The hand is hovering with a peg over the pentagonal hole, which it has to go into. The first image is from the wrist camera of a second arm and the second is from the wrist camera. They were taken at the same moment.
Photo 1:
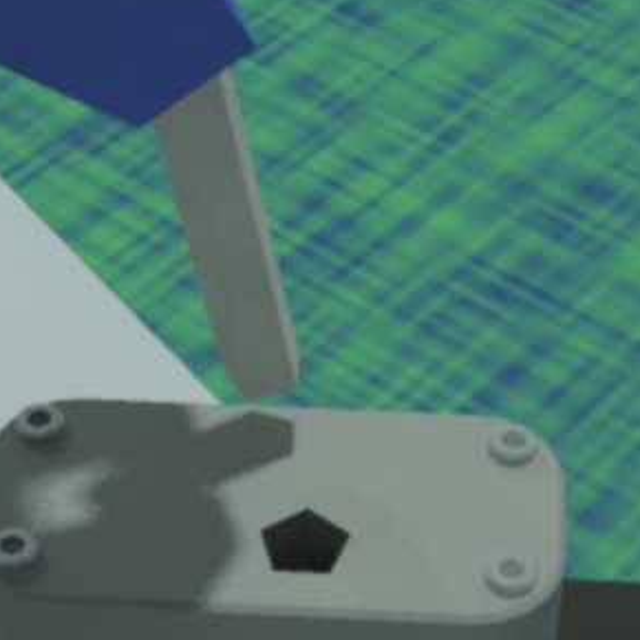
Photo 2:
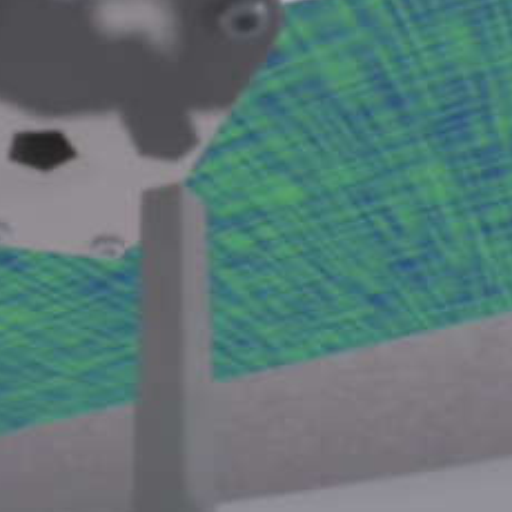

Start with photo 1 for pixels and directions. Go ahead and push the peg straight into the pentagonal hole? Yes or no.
No. Tilt the peg's rear end 9° right and 4° away from the camera, pivoting on its tip. Turn it 20° clockwise, as seen from its rear end. Move the peg 0.3 cm right and 1.5 cm towards the camera. Then guide it straight in.
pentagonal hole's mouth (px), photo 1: (304, 543)
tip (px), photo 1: (265, 372)
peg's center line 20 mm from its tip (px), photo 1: (227, 228)
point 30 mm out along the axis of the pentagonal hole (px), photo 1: (300, 315)
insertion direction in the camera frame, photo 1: [0.00, 0.63, 0.78]
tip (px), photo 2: (170, 204)
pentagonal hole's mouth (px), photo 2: (41, 150)
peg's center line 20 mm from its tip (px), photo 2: (170, 349)
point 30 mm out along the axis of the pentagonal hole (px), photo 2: (28, 377)
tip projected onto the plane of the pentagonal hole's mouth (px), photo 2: (168, 146)
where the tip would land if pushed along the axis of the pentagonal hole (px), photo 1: (267, 434)
